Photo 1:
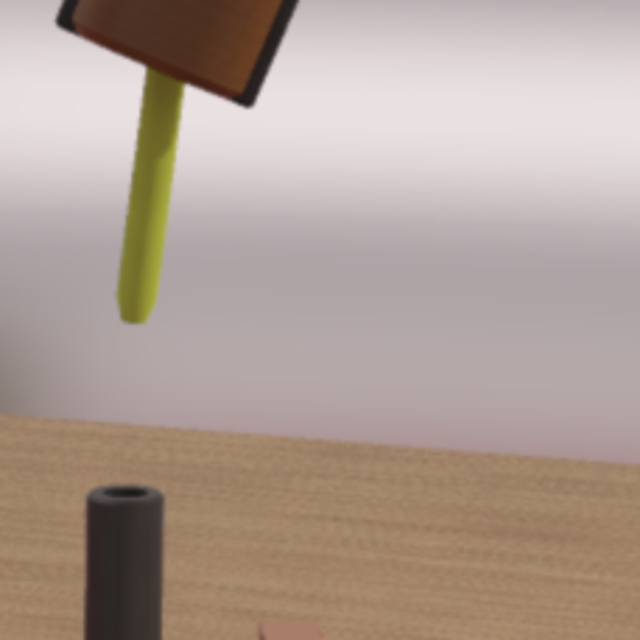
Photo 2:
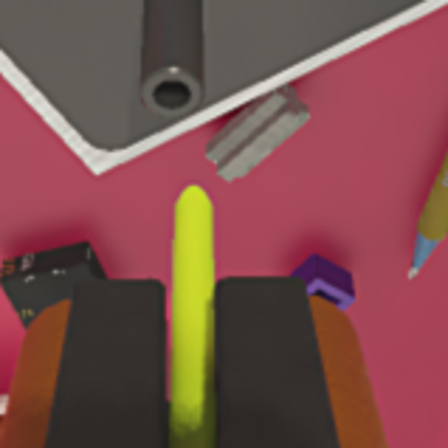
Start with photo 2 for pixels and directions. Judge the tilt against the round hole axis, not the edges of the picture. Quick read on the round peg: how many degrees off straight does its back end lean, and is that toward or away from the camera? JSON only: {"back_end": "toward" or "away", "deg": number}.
{"back_end": "toward", "deg": 6}
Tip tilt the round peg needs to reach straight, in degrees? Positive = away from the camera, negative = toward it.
-6°
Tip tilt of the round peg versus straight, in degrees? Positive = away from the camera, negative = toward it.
+6°
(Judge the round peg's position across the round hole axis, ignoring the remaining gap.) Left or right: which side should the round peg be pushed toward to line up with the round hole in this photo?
left
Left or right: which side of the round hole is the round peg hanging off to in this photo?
right
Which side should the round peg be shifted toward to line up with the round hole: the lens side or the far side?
the far side
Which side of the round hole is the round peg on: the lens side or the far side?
the lens side
